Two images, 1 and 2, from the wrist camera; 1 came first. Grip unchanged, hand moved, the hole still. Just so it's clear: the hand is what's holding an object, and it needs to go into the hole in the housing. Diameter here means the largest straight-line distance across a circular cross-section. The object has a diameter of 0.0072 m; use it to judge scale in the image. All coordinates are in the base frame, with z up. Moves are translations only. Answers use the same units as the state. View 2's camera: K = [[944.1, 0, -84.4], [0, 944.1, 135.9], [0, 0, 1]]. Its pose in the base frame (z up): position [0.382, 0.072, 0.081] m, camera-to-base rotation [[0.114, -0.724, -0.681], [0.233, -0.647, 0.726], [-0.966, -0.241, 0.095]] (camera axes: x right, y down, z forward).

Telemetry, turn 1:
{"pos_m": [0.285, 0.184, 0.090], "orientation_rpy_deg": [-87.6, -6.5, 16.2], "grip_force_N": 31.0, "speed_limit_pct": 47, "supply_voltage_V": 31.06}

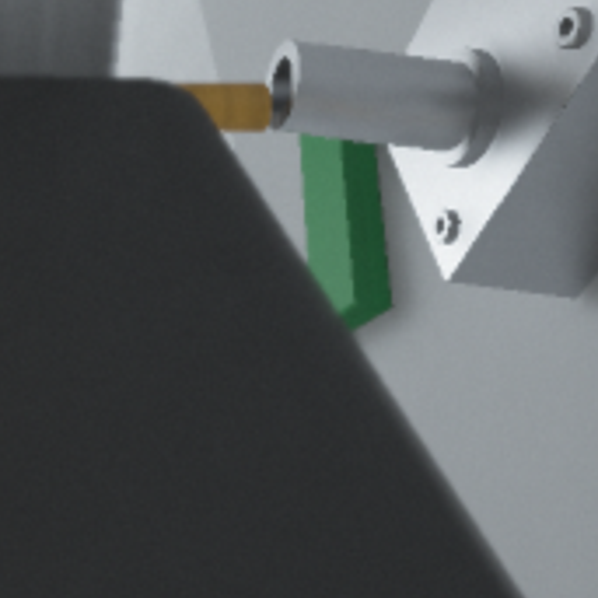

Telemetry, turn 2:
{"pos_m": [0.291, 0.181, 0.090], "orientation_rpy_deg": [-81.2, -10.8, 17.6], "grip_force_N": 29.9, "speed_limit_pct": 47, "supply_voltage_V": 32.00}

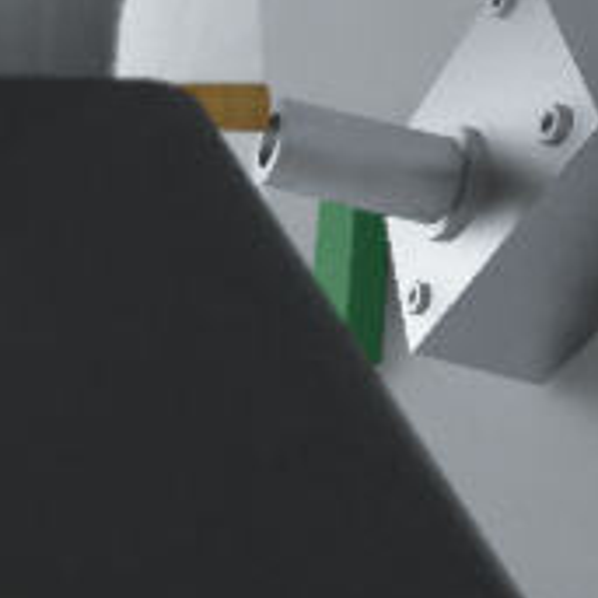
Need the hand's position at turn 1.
[0.285, 0.184, 0.090]
